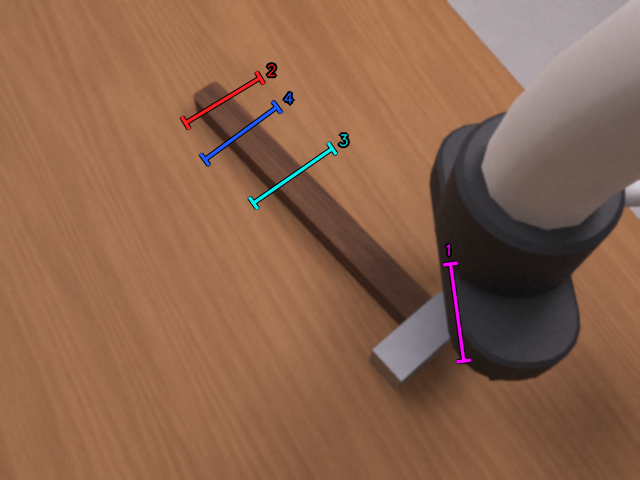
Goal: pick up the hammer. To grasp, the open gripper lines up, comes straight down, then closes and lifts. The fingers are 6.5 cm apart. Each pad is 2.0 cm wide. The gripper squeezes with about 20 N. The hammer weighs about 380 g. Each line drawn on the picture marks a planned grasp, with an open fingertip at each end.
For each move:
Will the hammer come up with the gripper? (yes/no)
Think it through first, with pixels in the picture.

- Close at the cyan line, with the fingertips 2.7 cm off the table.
Open fingertips: (253, 203) and (332, 148)
Way in: clear.
Between the pads: nothing. They close 0.9 cm short of it.
Answer: no
